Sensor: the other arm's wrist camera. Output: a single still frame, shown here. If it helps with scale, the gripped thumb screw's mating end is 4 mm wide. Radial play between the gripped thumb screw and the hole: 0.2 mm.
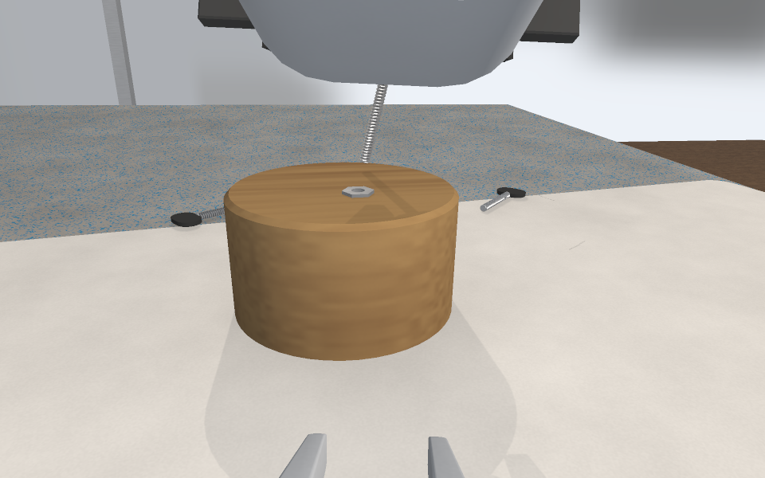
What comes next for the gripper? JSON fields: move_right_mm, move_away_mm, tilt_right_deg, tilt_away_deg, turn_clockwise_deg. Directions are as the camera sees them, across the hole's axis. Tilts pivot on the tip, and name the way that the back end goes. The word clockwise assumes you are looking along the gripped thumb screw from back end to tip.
{"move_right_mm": -2.3, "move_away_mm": -32.1, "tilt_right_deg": -13, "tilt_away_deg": 9, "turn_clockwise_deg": 0}

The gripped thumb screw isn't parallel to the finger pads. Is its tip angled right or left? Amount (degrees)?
left, 12°

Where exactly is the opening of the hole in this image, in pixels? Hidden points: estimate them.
x=358, y=190

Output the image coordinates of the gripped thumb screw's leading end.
x=364, y=161

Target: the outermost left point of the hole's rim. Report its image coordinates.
x=351, y=190

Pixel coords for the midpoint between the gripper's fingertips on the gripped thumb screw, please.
x=389, y=69

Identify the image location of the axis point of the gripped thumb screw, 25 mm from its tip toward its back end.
x=379, y=97

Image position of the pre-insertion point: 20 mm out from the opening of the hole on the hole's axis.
x=357, y=128

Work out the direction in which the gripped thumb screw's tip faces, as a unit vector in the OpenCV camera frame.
[-0.24, 0.85, 0.47]

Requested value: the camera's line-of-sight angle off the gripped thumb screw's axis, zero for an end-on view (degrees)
69°

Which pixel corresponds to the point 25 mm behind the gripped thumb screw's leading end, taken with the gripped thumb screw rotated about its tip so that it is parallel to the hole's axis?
x=364, y=93

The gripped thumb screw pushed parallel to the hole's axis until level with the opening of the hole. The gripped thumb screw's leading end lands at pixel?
x=364, y=167

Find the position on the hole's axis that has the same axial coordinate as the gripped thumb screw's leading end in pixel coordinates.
x=358, y=183
